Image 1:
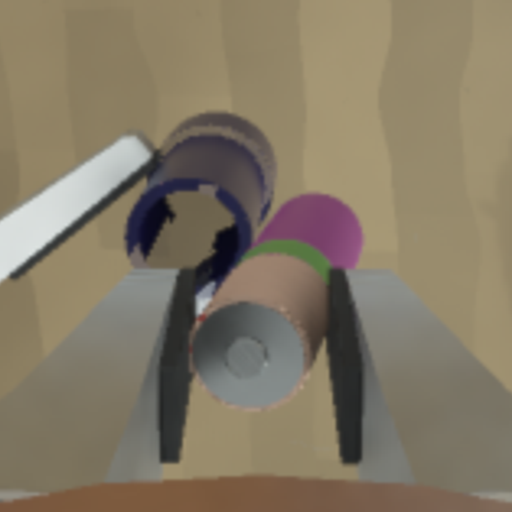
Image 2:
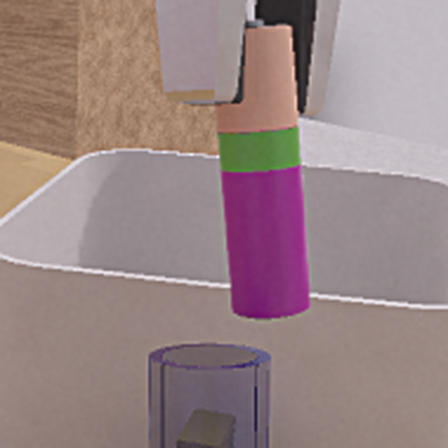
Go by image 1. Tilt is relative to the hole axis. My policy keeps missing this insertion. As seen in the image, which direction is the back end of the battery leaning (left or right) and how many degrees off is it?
Left, 8 degrees
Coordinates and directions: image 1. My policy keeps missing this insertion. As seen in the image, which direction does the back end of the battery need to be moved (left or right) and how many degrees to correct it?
Right, 8 degrees
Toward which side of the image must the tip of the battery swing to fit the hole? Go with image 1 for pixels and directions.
Left
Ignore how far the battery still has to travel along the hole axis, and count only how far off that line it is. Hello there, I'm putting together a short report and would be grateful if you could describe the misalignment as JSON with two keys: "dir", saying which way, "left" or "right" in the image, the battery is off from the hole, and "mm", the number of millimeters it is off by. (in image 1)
{"dir": "right", "mm": 18.8}
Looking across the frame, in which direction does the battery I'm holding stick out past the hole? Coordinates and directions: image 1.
To the right.
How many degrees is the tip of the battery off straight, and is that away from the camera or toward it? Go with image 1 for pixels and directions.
2°, toward the camera
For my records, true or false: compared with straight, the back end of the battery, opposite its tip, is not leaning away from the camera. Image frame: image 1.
False
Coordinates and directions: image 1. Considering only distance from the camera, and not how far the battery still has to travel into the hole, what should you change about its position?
Move it farther from the camera
